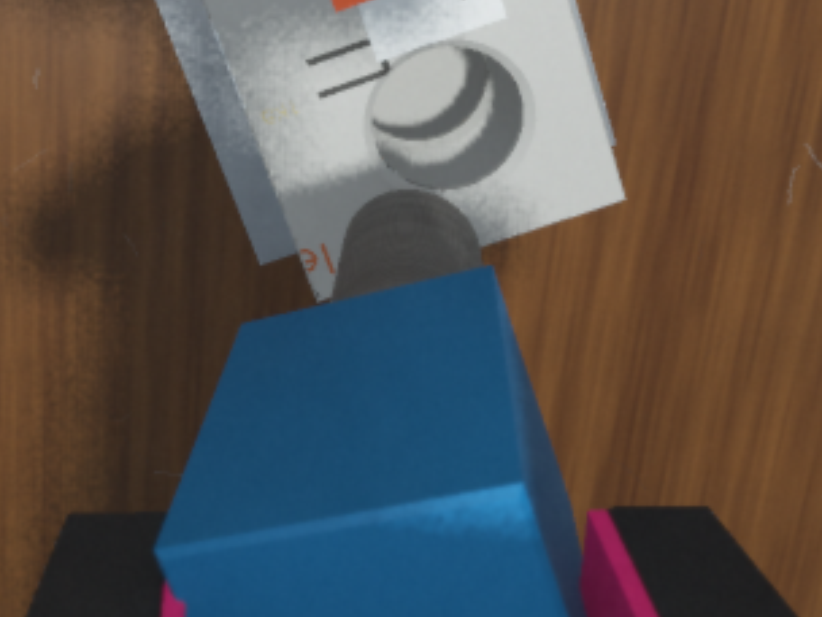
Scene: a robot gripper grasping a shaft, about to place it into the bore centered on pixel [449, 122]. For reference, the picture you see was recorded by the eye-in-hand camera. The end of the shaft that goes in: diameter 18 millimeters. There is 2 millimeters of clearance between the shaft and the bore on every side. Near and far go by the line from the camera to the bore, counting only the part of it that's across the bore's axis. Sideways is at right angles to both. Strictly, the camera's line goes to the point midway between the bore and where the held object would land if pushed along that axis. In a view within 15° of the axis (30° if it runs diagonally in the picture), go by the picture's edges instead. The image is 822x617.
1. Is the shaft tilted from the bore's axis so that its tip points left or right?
Right
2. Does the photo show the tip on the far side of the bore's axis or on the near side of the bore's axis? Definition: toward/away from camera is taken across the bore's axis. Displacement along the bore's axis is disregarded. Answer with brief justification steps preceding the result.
Tip at (411, 247), bore at (449, 122)
Gap along the axis ≈ 11.7 mm
Pushed straight in, it lands at (395, 208)
Its miss has a component of 53.1 px to the far side
Scale that way ≈ 6.35 px/mm
Offset = 53.1 / 6.35 = 8.4 mm
Final answer: Far side
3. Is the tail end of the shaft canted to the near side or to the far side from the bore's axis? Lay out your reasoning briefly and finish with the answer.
Tip at (411, 247)
50 mm back along its center line: (399, 486)
If it were straight, that would be at (529, 533)
The difference has a component of 83.7 px to the near side
At about 9.91 px/mm, that's 83.7 / 9.91 = 8.4 mm
Its tail end leans asin(8.4 / 50) = 10° that way, so its tip points to the far side
Final answer: Near side
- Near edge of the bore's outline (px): (416, 57)
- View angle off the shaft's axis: 23°
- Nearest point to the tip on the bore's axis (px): (471, 155)
